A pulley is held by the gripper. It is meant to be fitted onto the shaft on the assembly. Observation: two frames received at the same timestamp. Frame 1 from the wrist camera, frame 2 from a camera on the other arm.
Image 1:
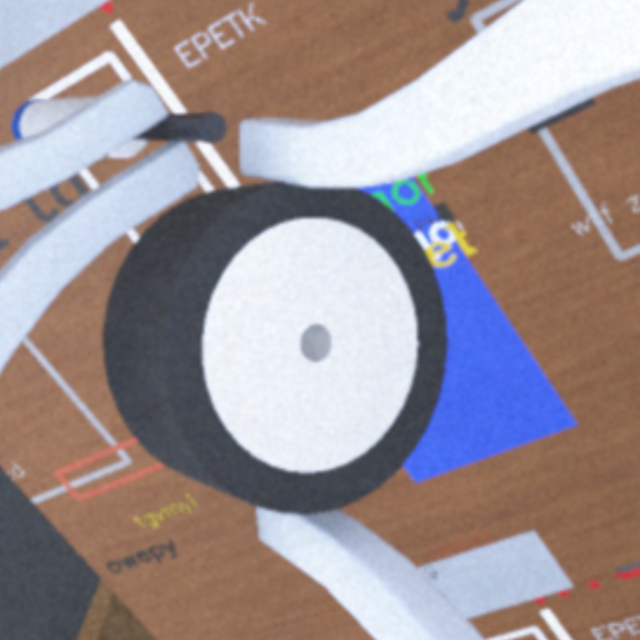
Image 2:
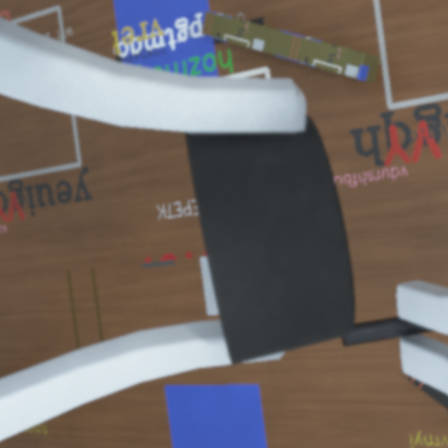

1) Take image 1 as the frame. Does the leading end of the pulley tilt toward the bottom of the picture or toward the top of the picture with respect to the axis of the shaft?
down
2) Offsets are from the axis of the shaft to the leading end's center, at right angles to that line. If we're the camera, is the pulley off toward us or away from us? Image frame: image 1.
away from us
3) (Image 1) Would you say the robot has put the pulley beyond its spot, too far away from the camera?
Yes
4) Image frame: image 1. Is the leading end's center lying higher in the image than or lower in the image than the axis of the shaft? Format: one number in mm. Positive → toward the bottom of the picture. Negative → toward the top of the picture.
29
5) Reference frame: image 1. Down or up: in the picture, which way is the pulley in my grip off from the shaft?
down
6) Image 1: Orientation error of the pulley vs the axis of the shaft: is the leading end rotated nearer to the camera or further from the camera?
further
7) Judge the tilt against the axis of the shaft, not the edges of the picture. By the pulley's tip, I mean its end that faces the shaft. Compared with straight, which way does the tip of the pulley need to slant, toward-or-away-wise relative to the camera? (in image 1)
Toward the camera
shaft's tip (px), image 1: (212, 127)
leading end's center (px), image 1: (239, 332)
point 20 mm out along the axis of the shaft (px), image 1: (279, 128)
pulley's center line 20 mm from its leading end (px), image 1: (308, 342)
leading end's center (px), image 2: (326, 223)
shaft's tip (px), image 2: (342, 336)
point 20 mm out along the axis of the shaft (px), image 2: (248, 351)
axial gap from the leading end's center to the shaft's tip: 5 mm
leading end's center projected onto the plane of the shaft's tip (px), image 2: (349, 221)
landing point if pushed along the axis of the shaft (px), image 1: (225, 327)
